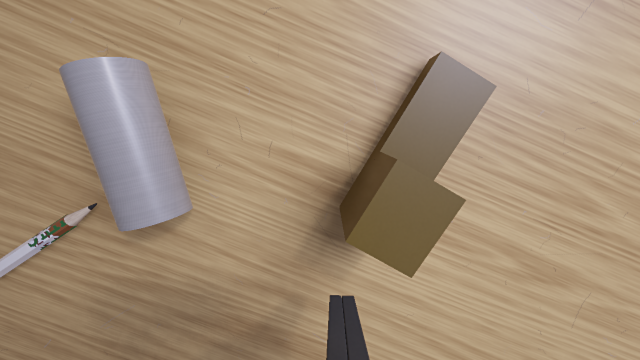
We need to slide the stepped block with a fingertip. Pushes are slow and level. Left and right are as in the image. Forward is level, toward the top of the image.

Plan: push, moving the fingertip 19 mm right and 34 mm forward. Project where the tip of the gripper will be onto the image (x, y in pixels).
(383, 244)

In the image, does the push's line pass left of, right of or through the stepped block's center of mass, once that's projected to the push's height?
Through it

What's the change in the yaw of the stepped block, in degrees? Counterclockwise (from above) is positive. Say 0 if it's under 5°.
0

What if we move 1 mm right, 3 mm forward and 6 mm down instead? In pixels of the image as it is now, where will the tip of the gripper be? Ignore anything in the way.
(343, 296)

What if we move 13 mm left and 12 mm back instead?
(314, 330)

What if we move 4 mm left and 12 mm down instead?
(332, 293)
